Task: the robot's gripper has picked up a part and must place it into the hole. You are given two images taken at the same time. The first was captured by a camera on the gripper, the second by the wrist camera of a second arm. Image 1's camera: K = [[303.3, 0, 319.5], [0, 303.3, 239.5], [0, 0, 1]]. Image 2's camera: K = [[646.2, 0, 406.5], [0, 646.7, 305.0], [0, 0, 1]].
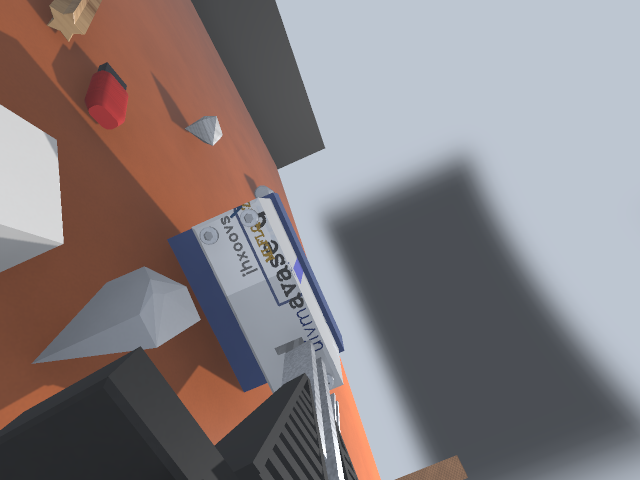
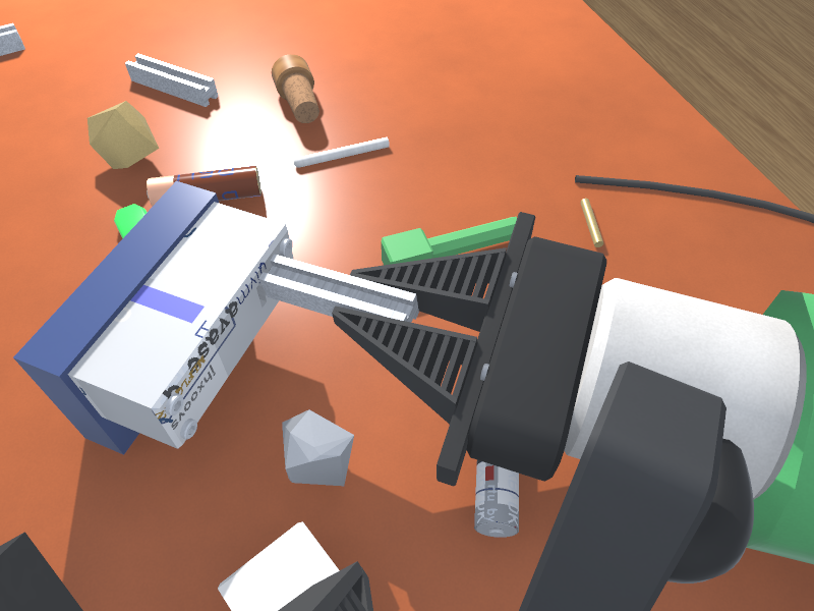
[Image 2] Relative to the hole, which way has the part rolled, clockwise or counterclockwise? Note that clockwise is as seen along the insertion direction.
counterclockwise
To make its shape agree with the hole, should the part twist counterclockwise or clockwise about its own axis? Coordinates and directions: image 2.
clockwise
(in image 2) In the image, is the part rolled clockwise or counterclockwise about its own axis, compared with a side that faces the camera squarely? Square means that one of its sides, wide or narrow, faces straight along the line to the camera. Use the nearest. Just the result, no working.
clockwise
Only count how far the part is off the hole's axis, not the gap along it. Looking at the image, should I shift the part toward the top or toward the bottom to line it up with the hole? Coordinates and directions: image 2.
Shift it toward the bottom of the image.
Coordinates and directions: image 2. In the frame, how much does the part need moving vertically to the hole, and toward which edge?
4 mm, toward the bottom edge
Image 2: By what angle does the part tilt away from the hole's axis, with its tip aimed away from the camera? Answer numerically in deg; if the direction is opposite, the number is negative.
3
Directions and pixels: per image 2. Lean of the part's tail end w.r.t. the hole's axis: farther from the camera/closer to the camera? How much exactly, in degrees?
closer, 3 degrees
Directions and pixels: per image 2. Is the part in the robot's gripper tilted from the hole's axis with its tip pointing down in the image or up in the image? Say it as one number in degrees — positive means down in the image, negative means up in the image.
2
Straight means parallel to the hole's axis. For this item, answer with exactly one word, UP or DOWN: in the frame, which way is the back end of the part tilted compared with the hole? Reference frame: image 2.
UP
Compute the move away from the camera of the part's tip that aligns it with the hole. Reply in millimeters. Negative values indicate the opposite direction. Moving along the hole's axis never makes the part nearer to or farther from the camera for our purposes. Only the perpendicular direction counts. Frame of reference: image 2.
1
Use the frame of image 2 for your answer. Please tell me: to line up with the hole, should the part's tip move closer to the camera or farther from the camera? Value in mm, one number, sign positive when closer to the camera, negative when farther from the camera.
-1
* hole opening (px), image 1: (294, 355)
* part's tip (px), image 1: (304, 358)
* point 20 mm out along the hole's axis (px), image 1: (289, 387)
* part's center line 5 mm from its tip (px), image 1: (305, 365)
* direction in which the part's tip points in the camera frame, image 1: [-0.07, -0.09, 0.99]
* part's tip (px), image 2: (270, 275)
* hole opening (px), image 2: (267, 286)
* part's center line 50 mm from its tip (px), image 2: (402, 314)
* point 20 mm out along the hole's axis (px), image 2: (318, 303)
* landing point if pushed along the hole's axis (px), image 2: (269, 275)
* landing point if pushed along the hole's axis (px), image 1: (304, 357)
